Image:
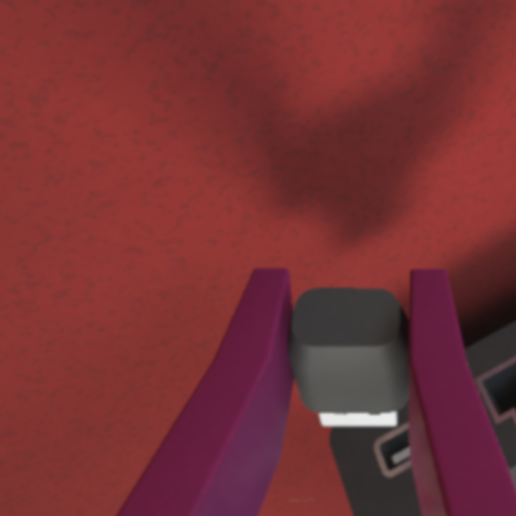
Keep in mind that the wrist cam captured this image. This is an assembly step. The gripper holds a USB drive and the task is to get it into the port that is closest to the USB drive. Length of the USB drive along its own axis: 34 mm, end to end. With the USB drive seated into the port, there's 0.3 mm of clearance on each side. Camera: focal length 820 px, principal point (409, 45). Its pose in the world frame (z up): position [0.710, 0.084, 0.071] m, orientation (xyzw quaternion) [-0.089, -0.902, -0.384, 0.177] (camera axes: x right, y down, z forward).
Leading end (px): (359, 411)
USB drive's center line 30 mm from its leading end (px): (348, 329)
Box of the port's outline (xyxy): [378, 412, 448, 472]
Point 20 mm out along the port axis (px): (381, 416)
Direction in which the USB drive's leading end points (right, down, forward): [0.01, 0.69, 0.73]
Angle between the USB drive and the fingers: 69.5°
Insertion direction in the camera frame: [0.27, 0.59, 0.77]
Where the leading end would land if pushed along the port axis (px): (407, 447)
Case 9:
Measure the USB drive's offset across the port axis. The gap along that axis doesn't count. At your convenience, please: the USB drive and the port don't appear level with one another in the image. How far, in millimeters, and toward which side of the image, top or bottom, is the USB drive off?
Toward the bottom, 1 mm
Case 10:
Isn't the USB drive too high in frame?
No
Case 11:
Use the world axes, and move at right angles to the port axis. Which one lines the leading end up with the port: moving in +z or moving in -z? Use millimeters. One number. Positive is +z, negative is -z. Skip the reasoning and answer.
0
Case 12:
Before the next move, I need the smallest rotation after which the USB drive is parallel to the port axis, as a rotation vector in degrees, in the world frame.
[0, 0, 16]
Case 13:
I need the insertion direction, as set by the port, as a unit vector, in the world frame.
[-0.26, 0.96, 0.00]
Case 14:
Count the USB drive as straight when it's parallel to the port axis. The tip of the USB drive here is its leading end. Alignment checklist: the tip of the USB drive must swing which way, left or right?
right
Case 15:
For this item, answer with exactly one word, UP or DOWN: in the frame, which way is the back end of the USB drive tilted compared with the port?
UP
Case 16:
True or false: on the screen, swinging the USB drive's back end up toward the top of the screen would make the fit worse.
True
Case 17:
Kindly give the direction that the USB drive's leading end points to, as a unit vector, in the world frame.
[0.01, 1.00, -0.01]
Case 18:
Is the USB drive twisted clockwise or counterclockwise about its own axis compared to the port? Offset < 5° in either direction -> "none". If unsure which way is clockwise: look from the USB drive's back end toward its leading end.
Clockwise
